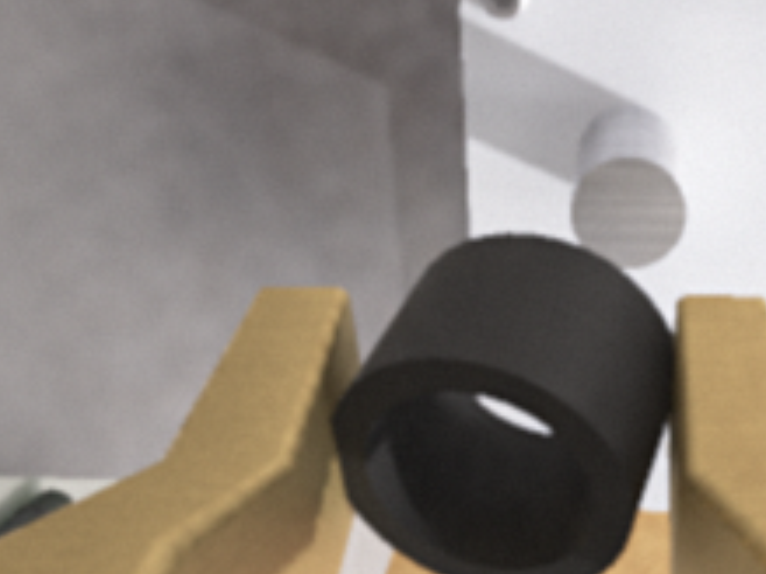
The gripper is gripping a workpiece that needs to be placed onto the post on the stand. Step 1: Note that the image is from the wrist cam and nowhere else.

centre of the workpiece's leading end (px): (542, 353)
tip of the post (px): (628, 214)
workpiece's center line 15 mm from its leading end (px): (492, 457)
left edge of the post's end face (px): (570, 209)
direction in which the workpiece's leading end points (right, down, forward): [0.25, -0.64, 0.72]
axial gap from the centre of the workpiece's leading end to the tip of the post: 29.2 mm
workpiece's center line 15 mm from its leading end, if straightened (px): (530, 431)
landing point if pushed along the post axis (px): (558, 243)

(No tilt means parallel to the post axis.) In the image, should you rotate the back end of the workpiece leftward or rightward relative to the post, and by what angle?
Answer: Rightward, 12°

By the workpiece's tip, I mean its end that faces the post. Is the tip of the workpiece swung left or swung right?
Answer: It's swung right.

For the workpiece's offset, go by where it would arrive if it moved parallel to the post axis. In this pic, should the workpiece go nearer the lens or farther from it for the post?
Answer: Nearer

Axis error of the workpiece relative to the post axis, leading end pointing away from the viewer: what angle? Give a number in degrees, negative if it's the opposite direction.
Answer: -13
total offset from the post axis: 8.8 mm
